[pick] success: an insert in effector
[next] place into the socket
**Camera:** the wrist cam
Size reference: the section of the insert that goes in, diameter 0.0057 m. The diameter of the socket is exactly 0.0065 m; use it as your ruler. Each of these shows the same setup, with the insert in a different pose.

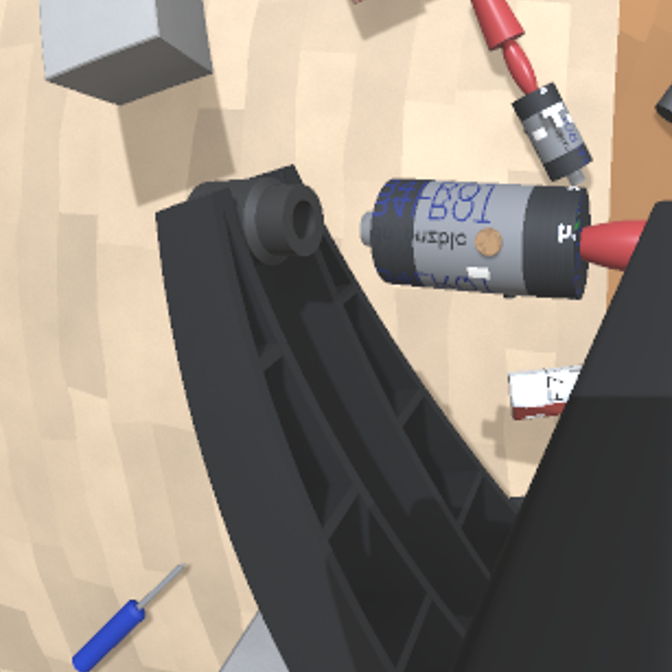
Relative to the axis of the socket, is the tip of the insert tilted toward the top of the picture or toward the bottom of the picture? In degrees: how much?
6° up
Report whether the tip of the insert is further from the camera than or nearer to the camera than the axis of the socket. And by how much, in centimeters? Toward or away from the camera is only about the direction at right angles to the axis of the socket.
0.4 cm further
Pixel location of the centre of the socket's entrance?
[304, 220]
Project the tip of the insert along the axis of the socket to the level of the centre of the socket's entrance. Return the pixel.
[316, 230]
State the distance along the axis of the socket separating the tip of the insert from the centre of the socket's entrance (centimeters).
1.0

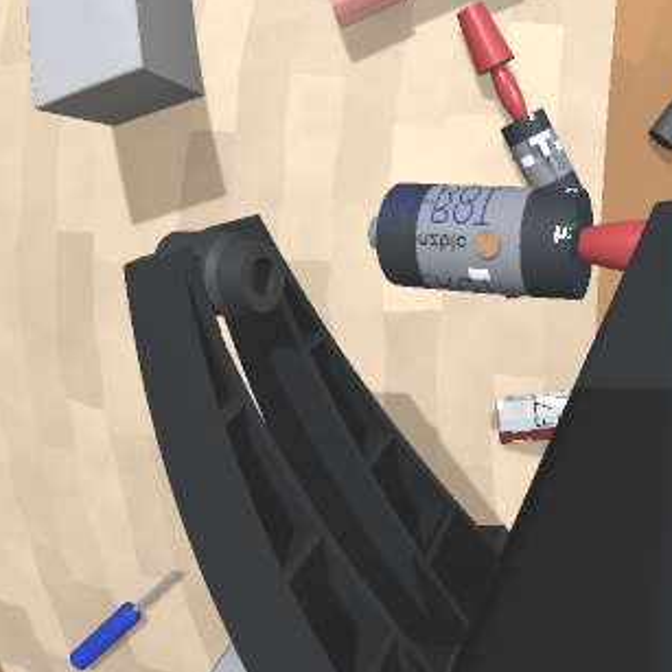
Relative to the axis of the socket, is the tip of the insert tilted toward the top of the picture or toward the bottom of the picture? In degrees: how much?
4° up
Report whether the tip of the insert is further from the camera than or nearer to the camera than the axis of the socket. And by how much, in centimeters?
0.9 cm further
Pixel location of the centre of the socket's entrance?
[263, 276]
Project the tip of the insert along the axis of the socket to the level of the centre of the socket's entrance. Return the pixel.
[297, 232]
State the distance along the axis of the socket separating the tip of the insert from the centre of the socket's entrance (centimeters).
1.8

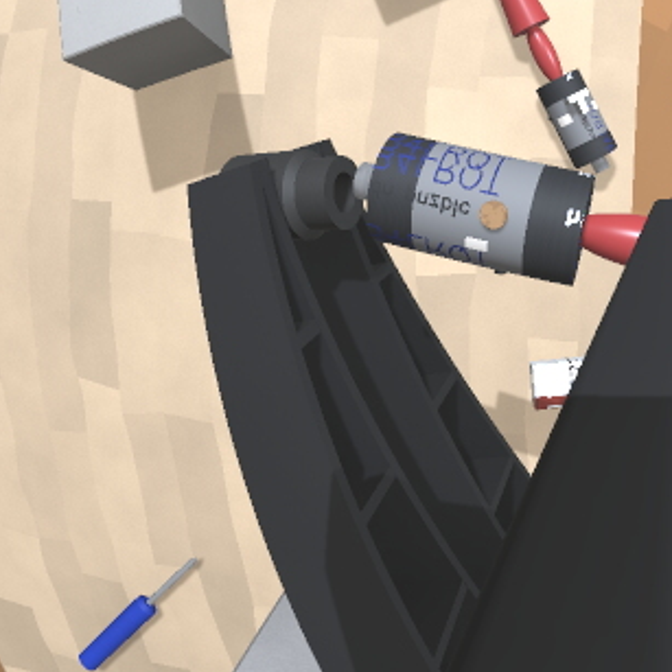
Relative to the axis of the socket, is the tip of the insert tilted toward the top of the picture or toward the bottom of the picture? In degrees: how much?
15° up
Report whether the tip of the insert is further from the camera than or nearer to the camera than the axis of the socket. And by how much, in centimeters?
0.1 cm nearer
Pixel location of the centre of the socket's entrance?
[344, 192]
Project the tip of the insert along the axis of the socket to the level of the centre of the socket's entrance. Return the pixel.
[340, 181]
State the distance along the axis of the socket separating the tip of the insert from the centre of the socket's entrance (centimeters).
0.4

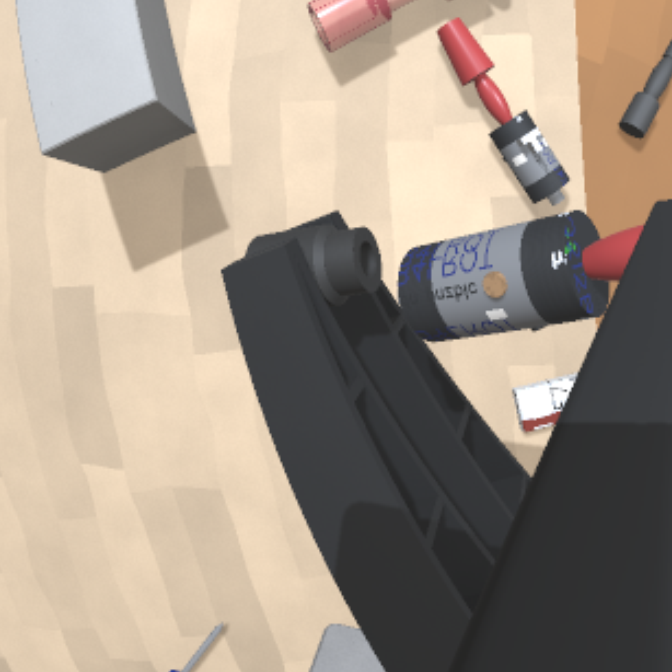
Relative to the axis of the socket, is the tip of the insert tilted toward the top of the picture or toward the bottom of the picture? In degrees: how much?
2° down
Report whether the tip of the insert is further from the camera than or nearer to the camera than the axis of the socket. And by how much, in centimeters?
0.2 cm further
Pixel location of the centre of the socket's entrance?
[367, 259]
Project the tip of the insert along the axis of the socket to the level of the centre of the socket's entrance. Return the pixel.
[378, 301]
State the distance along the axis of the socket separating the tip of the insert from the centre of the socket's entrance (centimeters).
0.6

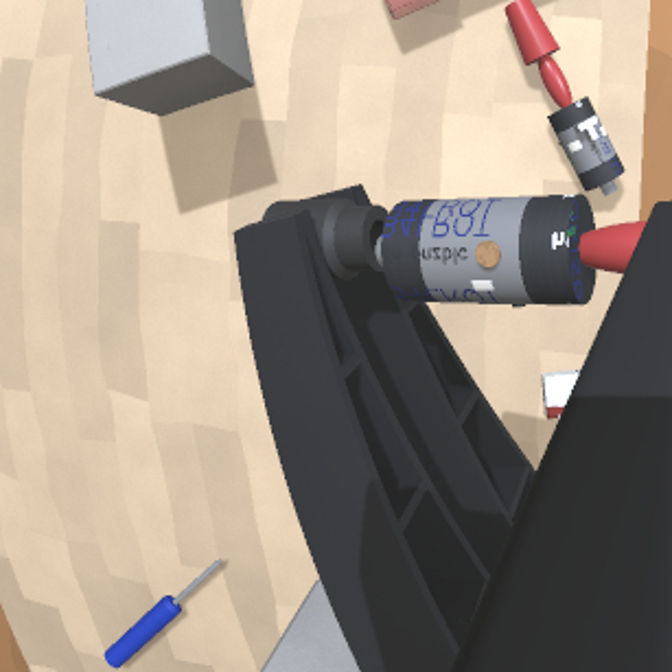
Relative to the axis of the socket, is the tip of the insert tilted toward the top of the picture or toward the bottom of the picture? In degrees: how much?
1° up
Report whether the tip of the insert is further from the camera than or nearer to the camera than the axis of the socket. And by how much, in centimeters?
0.3 cm nearer
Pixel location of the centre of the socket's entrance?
[379, 238]
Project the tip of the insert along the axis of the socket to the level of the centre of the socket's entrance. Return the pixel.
[371, 250]
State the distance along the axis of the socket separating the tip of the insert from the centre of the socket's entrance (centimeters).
0.3

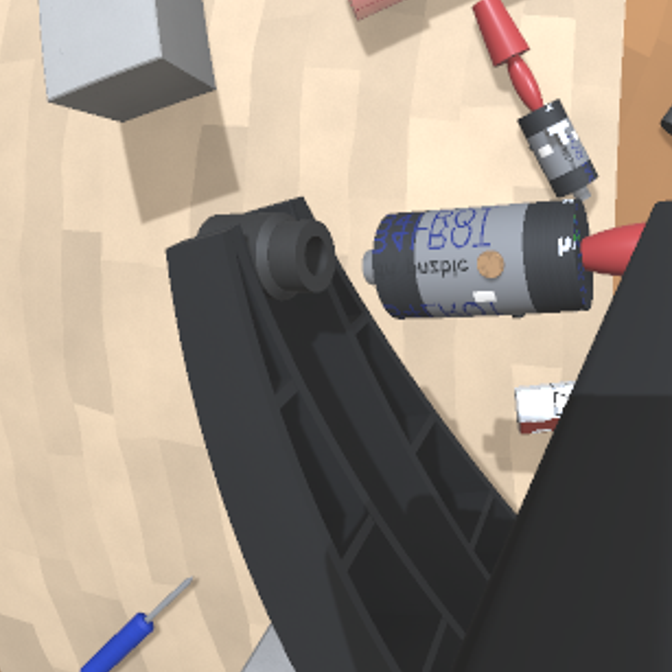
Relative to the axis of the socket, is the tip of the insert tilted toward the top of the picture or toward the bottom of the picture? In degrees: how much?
2° down
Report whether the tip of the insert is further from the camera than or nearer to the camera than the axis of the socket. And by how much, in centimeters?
0.3 cm further
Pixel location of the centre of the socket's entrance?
[316, 256]
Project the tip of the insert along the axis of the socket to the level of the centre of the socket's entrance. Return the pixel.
[327, 267]
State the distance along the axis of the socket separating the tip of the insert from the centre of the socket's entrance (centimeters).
0.9

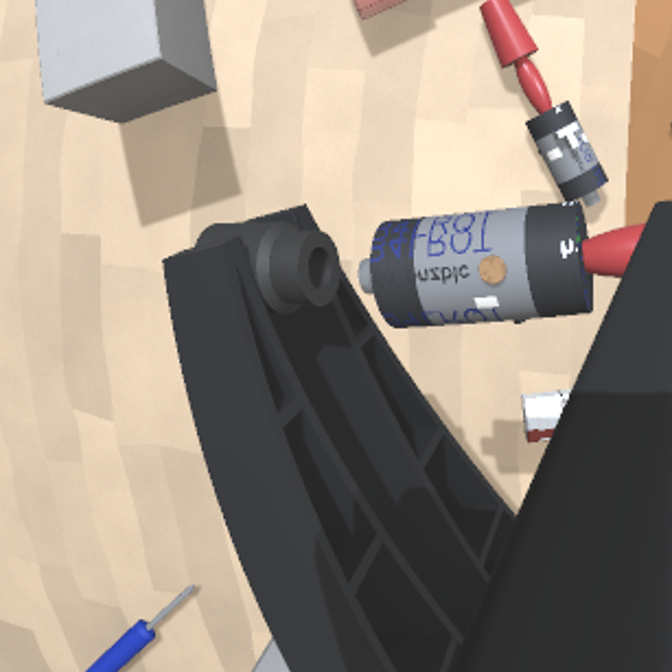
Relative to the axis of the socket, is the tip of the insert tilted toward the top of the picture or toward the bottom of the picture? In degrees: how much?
4° down
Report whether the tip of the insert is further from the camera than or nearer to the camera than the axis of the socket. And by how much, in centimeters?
0.5 cm further
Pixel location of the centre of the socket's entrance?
[320, 268]
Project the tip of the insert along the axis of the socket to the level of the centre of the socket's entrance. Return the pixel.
[337, 276]
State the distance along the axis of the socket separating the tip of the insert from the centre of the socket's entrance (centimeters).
0.6

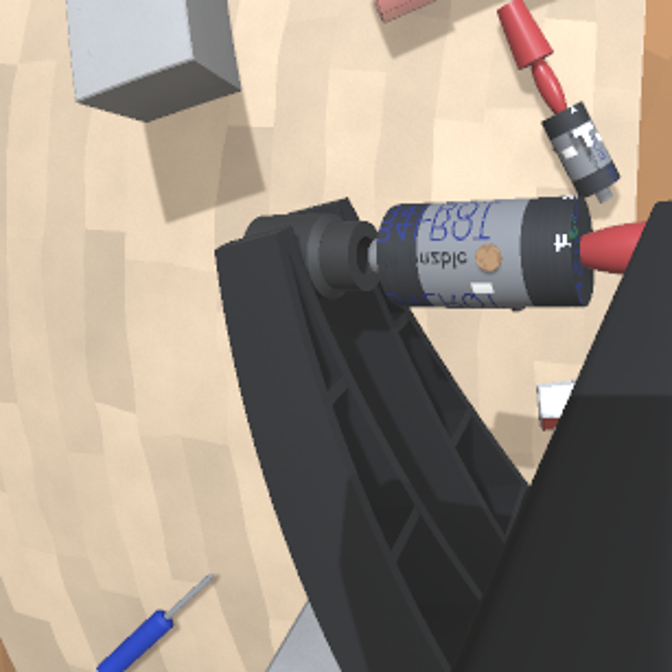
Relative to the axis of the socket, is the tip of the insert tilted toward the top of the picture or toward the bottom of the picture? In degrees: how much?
0°
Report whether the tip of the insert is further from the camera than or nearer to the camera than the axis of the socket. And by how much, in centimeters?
0.0 cm
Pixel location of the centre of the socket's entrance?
[366, 256]
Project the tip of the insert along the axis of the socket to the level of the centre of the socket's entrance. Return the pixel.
[366, 256]
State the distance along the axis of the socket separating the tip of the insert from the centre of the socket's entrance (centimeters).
0.2
